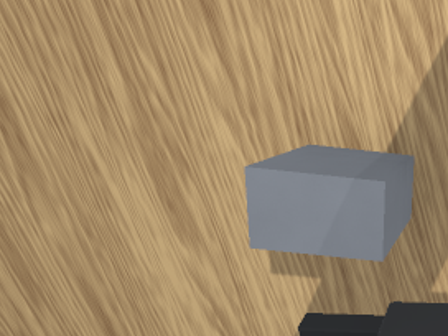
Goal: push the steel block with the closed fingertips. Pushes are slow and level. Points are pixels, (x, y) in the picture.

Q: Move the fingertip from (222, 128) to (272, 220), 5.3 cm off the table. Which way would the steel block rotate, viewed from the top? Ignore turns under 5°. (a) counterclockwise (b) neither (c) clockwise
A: a
